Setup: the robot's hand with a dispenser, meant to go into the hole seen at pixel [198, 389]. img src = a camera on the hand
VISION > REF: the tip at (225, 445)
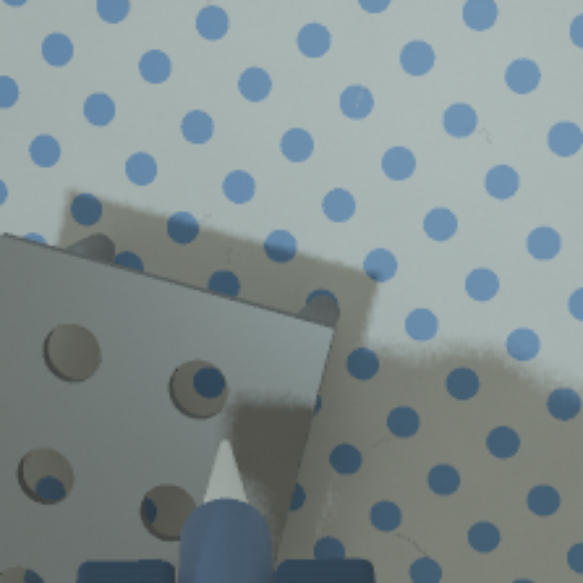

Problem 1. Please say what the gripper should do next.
Tilt the dispenser's tail end 12 degrees to the left and 4 degrees toward the top of the picture, pivoting on its tip. Shift the dispenser 5.0 mm to the left and 5.3 mm toward the top of the picture. Then guide it straight in.
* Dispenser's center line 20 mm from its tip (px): (225, 500)
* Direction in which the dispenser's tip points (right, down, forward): [0.00, -0.33, 0.94]
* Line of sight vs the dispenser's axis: 19 degrees
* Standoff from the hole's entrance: 7.0 mm
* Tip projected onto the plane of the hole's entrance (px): (236, 431)
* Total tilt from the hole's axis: 13 degrees
